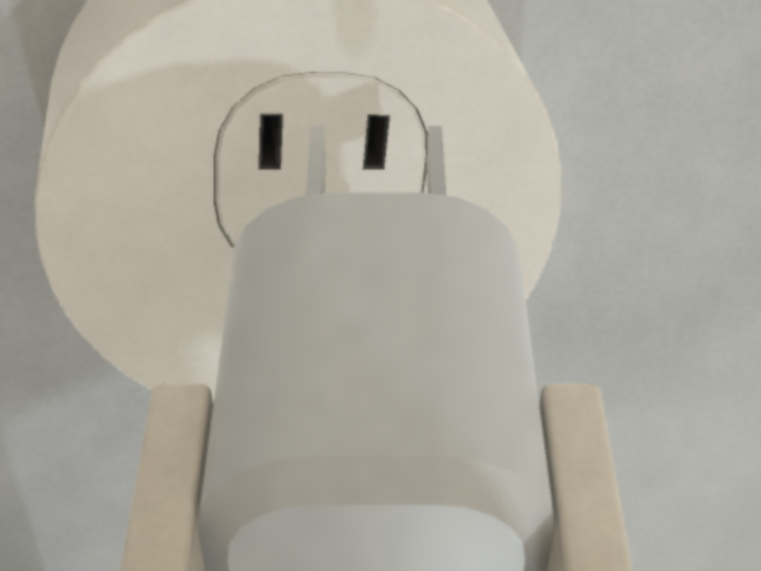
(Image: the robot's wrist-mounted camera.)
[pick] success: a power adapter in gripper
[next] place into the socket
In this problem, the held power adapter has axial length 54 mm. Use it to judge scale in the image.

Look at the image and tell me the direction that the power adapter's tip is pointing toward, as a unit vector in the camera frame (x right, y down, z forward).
[0.00, -0.72, 0.69]
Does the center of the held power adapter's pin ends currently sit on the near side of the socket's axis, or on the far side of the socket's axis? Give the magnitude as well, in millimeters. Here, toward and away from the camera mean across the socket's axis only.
Near side, 4.0 mm
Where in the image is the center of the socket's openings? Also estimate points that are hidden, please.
(321, 179)
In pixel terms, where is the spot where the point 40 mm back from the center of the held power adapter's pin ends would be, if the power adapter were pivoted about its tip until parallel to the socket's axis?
(443, 427)
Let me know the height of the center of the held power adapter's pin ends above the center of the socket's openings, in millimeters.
10.1 mm
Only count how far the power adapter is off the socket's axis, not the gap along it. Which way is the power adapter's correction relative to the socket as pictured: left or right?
Left
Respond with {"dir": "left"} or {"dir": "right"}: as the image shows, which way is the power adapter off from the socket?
{"dir": "right"}
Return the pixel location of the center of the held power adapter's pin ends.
(376, 184)
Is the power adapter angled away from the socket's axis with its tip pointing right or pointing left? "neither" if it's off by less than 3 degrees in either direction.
Right
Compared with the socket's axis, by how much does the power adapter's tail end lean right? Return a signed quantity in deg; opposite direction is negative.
-9.4
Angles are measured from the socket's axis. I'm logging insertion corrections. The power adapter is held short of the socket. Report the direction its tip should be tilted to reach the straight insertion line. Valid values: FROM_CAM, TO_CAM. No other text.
FROM_CAM
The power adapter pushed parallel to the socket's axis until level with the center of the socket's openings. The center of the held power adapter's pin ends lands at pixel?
(363, 140)
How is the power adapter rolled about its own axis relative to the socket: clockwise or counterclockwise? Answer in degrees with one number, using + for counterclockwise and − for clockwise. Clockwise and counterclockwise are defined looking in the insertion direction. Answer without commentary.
+5.6
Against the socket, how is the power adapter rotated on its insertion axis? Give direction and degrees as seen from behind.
Anticlockwise 5.6°
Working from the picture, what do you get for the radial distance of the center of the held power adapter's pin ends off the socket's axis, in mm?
7.3 mm
